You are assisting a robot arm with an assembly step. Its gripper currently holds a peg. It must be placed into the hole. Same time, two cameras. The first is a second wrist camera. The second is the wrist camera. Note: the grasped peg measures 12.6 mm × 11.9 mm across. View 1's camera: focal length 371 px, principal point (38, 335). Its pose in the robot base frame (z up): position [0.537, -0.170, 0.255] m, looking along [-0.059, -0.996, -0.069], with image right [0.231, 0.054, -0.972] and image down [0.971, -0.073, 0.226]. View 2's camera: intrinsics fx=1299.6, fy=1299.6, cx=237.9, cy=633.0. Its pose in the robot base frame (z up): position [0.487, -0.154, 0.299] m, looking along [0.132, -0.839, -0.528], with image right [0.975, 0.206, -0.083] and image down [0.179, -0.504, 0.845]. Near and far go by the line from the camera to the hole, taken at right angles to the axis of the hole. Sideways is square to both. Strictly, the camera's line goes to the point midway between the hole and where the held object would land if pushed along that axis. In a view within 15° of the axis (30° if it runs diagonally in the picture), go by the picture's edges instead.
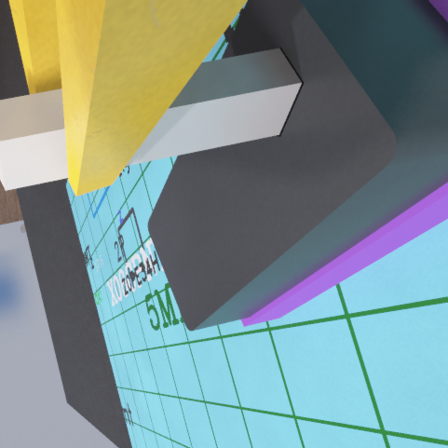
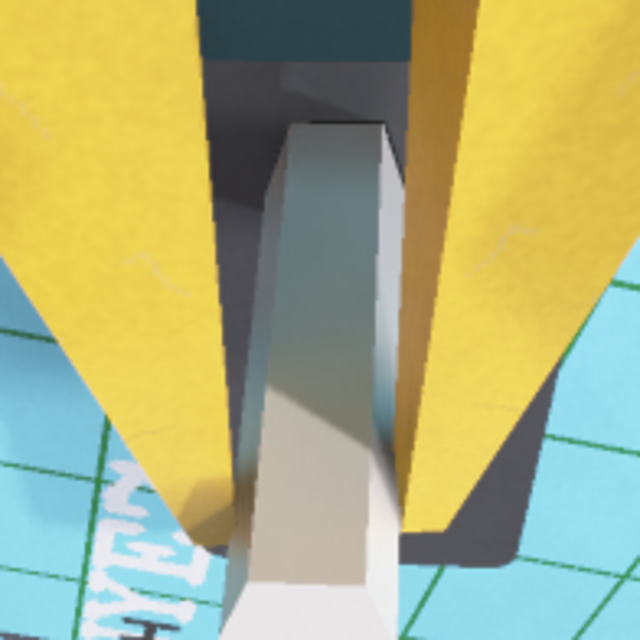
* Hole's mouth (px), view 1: (271, 97)
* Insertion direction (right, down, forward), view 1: [0.97, -0.23, 0.07]
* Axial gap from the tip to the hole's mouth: 0.2 mm
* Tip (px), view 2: (335, 175)
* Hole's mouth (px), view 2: (337, 175)
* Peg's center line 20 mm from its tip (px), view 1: (158, 118)
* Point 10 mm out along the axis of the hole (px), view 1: (215, 108)
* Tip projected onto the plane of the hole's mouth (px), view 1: (271, 96)
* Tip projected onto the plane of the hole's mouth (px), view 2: (335, 174)
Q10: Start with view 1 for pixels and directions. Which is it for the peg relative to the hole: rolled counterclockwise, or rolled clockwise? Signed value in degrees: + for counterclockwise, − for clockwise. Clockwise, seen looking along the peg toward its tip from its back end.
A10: 0
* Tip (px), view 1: (270, 96)
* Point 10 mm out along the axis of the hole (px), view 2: (331, 253)
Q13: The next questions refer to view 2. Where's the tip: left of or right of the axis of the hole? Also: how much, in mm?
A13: 0.1 mm left
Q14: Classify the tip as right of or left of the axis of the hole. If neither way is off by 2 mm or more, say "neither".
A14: neither
